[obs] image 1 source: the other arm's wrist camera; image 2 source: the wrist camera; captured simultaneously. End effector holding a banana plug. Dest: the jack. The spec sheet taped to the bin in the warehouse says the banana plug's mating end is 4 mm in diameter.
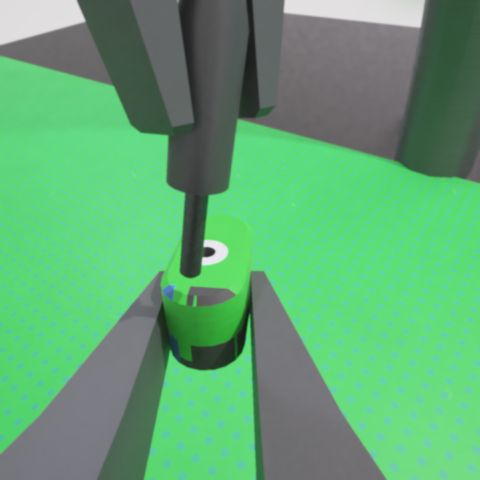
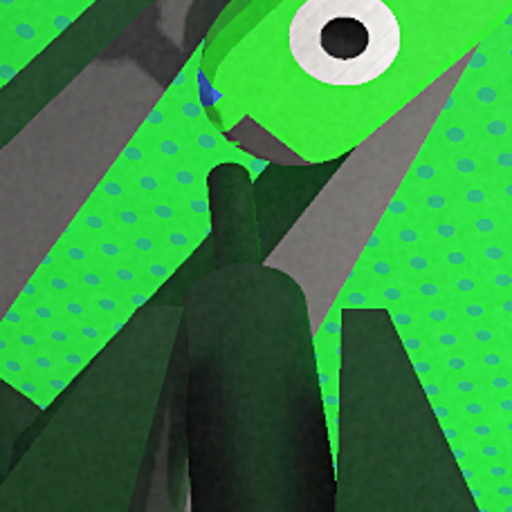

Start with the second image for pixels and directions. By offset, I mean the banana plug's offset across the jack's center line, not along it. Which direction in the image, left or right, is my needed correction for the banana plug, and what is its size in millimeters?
Right, 9 mm
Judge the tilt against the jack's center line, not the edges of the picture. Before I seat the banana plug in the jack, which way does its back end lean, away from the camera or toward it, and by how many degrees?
Away from the camera, by 2 degrees.
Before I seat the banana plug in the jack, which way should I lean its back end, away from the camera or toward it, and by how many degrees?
Toward the camera, by 2 degrees.
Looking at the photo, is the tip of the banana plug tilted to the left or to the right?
To the left.
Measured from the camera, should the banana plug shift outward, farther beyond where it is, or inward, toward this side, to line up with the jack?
Inward
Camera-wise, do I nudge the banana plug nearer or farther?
nearer
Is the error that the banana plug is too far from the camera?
Yes
